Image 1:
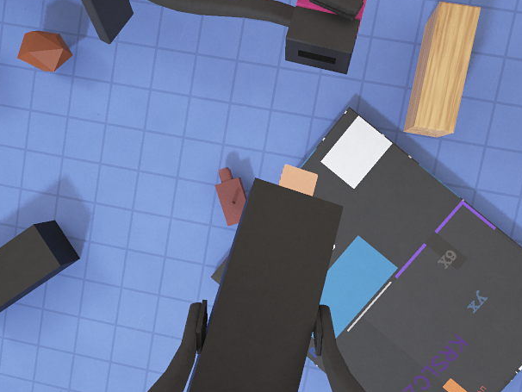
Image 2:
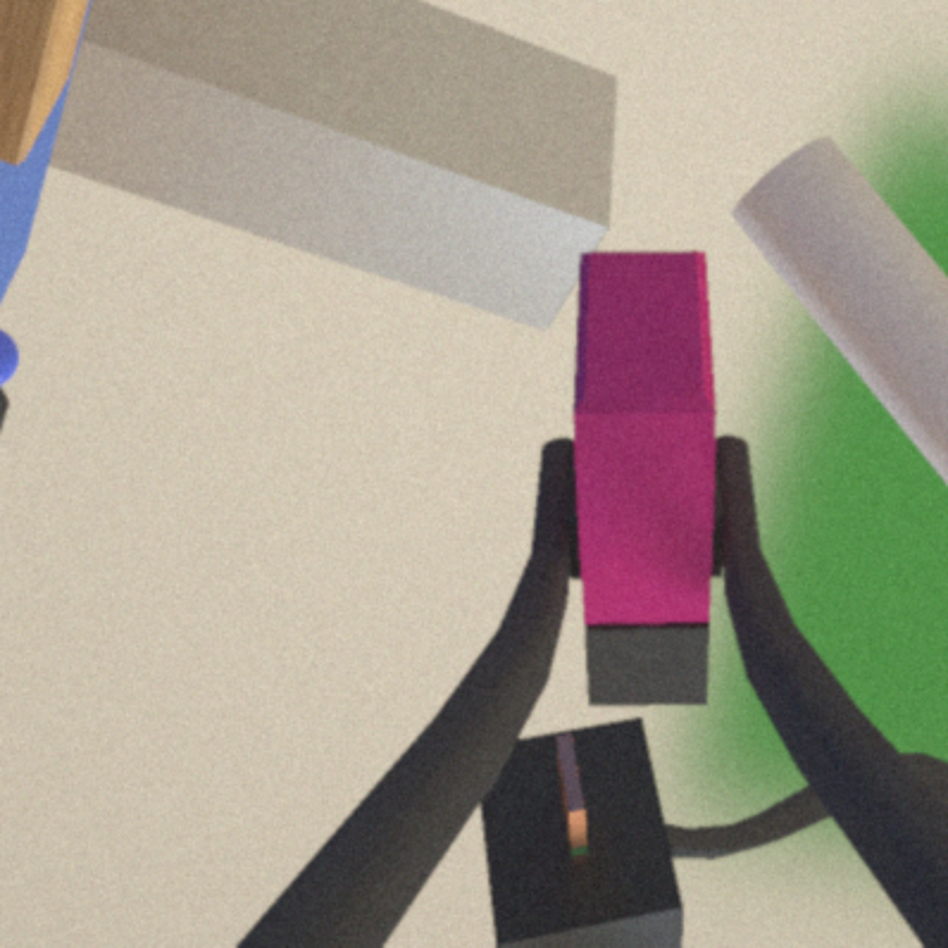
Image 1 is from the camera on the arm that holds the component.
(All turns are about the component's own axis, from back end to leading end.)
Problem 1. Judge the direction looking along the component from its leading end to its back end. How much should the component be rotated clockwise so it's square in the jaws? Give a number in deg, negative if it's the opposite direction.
9
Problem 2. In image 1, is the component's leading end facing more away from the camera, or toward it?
Away
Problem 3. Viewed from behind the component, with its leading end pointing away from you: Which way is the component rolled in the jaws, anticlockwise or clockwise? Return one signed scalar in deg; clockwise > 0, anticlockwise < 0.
9
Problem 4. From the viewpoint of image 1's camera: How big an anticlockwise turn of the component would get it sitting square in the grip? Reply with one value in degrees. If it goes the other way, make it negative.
9
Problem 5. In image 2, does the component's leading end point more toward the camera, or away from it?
Toward
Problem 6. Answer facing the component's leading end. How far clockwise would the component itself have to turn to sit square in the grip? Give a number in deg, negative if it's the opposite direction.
9
